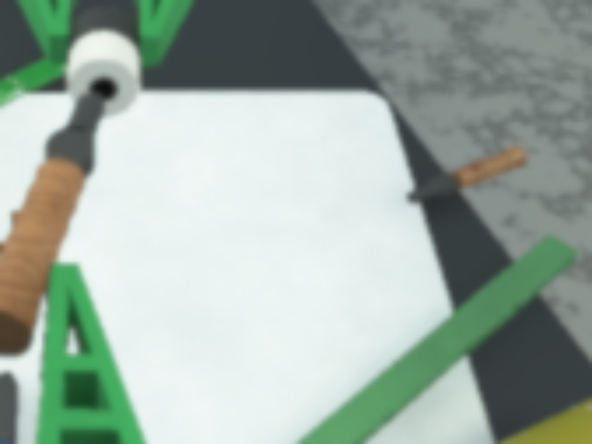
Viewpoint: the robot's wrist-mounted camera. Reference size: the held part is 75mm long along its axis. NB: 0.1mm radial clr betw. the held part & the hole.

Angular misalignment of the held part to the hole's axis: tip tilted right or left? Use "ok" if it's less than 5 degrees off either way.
Right
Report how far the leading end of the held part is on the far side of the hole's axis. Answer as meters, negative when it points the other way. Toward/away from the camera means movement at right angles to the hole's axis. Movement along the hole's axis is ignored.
0.000
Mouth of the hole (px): [103, 89]
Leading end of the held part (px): [91, 104]
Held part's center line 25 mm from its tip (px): [66, 165]
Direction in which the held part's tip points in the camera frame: [0.20, -0.63, 0.75]
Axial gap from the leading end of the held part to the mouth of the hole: 0.007 m
